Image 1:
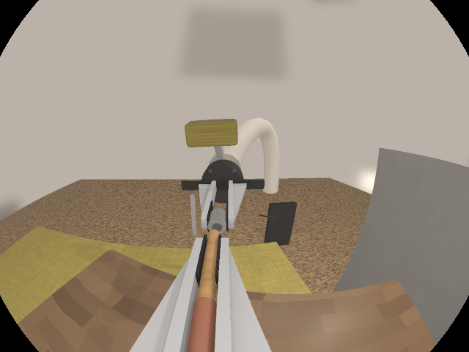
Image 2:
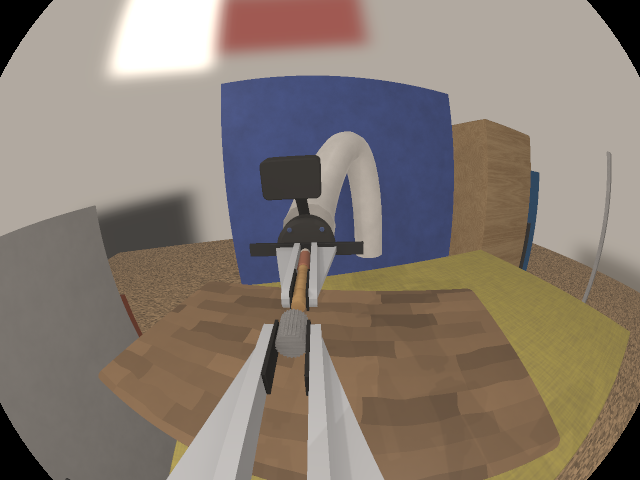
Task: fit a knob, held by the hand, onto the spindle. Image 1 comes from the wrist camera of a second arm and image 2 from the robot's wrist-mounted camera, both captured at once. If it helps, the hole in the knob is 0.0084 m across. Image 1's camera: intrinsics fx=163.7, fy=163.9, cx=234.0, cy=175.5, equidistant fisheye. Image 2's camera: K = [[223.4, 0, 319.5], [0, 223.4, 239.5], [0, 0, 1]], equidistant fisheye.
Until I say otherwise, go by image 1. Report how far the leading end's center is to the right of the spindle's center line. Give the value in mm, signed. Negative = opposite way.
1
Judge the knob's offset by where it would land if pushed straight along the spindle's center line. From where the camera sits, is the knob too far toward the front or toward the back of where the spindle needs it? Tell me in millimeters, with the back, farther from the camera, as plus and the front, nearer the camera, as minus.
+1 mm
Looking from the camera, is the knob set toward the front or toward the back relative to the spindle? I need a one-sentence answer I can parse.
It is set toward the back.
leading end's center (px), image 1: (216, 227)
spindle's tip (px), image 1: (214, 233)
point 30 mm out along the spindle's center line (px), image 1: (216, 214)
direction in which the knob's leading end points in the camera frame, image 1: [0.03, 0.26, -0.97]
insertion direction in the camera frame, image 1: [0.03, 0.26, -0.97]
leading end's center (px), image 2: (294, 320)
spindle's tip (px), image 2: (298, 307)
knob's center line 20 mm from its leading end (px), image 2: (291, 345)
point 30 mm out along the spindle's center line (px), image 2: (293, 341)
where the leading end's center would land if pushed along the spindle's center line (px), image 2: (296, 309)
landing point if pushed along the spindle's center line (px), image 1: (216, 235)
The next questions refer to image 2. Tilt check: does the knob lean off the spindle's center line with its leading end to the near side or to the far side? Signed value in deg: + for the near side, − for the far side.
0
